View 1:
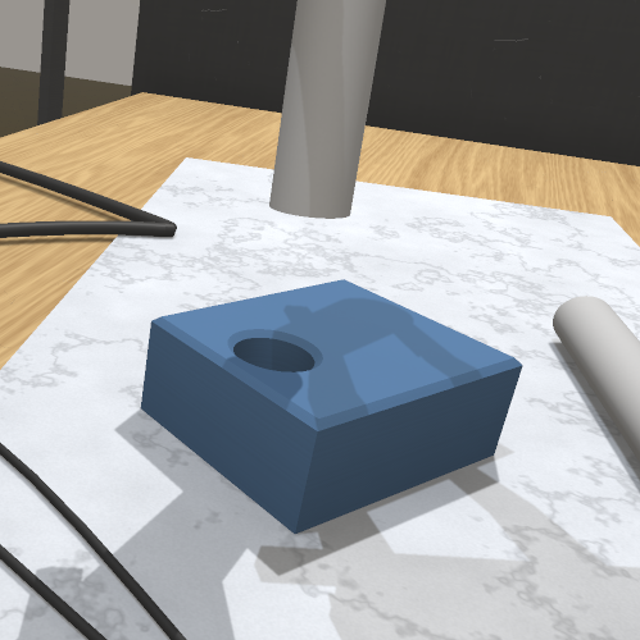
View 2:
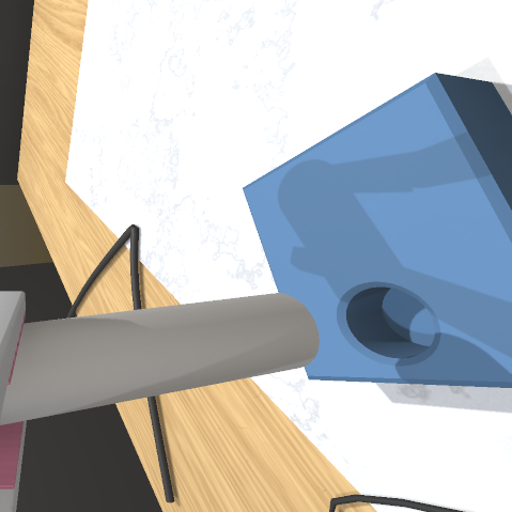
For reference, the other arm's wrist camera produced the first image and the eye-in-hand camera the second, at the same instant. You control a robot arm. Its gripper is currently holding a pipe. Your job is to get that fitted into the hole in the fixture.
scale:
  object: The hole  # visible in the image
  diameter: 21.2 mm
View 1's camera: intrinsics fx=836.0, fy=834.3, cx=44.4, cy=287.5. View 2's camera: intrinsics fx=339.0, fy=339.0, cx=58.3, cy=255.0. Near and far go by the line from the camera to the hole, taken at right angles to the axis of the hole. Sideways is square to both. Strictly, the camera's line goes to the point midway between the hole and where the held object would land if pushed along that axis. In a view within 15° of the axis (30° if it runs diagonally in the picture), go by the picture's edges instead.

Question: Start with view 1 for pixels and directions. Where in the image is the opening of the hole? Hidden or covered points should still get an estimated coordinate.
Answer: [274, 349]

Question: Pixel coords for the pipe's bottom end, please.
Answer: [309, 209]

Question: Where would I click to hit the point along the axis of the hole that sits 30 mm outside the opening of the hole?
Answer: [294, 243]

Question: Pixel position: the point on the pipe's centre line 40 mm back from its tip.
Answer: [334, 44]

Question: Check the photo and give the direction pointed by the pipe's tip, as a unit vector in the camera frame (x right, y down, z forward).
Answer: [-0.05, 0.95, 0.30]

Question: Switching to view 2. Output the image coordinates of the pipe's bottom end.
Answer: [282, 329]

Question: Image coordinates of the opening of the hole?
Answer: [382, 323]

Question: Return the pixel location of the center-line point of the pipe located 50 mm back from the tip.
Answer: [108, 356]

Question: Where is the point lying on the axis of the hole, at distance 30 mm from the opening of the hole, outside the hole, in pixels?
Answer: [313, 340]

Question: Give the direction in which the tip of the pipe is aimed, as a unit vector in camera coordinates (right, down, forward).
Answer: [0.97, -0.07, 0.25]

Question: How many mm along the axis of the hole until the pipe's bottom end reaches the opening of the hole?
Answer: 38.1 mm

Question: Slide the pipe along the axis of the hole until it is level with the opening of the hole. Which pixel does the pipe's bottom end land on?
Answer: [372, 309]

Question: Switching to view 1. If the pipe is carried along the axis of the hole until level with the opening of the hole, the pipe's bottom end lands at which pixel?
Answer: [283, 344]

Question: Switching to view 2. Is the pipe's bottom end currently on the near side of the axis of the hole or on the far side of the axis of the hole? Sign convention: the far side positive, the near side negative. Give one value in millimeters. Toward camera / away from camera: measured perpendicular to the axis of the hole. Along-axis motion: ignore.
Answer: +0.6

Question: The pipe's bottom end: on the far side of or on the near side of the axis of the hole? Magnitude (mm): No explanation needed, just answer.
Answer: Far side, 0.6 mm

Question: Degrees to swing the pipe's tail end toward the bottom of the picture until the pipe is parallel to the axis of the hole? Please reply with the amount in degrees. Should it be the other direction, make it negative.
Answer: +3

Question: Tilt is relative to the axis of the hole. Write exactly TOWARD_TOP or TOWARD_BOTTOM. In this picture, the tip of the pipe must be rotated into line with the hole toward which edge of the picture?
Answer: TOWARD_TOP

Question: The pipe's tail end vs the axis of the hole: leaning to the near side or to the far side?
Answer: Far side

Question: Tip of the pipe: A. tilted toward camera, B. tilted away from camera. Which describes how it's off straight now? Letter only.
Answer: A

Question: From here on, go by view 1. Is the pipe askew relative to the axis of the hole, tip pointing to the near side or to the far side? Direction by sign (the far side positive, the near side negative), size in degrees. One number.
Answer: -5

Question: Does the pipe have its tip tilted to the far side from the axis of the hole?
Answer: No
